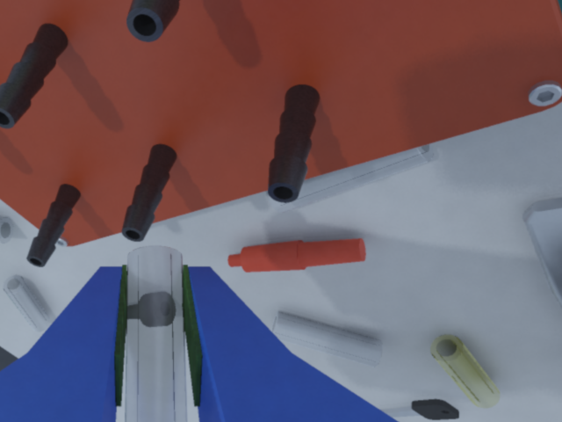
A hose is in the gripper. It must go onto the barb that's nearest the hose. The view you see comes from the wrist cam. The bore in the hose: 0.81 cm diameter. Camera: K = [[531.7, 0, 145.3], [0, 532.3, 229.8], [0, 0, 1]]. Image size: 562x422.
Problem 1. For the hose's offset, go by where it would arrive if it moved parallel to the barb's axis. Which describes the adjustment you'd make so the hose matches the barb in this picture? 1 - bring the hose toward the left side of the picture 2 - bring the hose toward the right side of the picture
1

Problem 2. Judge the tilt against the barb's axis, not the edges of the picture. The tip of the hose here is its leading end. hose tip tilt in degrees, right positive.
-18

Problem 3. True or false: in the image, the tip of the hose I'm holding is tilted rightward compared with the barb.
False

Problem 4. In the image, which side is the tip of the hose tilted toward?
Left

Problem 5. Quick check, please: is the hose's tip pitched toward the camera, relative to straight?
Yes

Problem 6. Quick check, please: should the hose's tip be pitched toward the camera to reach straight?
No

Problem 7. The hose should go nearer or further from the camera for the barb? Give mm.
Further, 1.7 mm.
